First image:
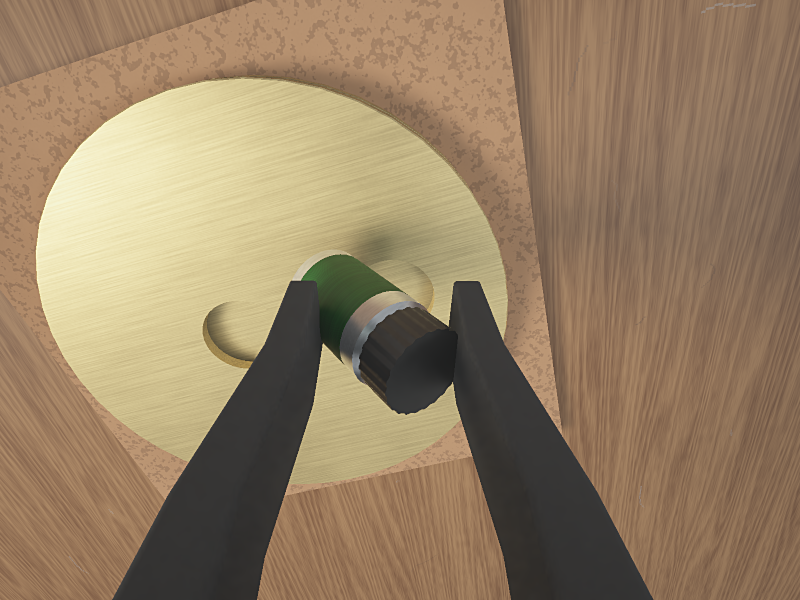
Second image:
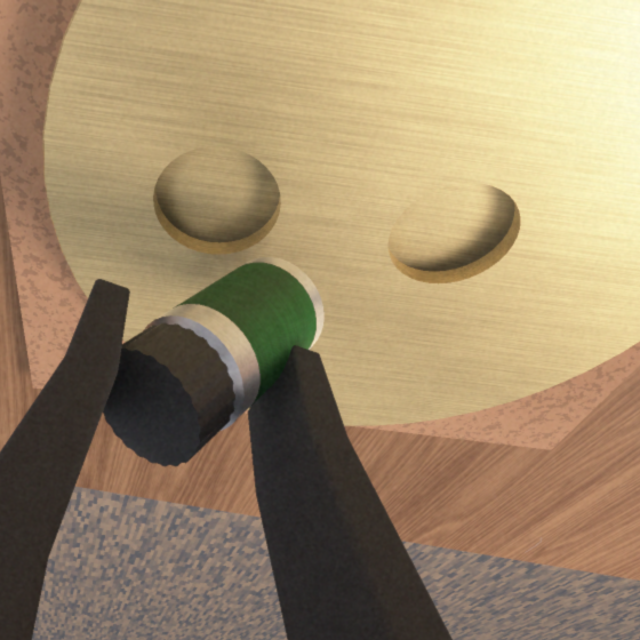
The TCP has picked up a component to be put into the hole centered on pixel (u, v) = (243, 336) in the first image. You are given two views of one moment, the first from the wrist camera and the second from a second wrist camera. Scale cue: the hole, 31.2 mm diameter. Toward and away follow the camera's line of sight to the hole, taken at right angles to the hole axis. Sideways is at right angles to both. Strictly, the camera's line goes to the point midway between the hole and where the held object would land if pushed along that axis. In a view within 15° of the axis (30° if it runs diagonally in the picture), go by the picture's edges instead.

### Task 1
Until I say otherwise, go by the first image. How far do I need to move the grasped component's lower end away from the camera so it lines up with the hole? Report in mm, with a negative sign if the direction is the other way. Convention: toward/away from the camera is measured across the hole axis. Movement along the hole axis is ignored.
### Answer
39.9
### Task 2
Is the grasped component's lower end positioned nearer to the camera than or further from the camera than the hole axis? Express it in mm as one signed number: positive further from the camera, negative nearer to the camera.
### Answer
-39.9
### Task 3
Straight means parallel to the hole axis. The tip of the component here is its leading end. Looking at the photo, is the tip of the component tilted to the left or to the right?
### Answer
To the left.
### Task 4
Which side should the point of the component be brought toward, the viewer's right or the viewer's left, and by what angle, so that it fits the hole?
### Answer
The viewer's right, 32°
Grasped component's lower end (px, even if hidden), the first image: (323, 285)
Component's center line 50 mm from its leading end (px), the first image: (417, 364)
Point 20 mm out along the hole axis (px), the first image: (228, 367)
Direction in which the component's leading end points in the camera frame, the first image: [-0.58, -0.44, 0.68]
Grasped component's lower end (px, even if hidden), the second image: (278, 305)
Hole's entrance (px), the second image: (452, 237)
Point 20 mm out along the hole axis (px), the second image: (471, 291)
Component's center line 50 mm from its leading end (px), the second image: (157, 399)
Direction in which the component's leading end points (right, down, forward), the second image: [0.55, -0.41, 0.72]
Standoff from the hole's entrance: 13.3 mm
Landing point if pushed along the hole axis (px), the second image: (277, 270)
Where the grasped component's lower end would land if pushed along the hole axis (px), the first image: (328, 268)
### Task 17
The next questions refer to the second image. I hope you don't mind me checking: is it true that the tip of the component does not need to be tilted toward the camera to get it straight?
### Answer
No
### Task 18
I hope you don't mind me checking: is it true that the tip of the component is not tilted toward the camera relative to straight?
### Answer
Yes
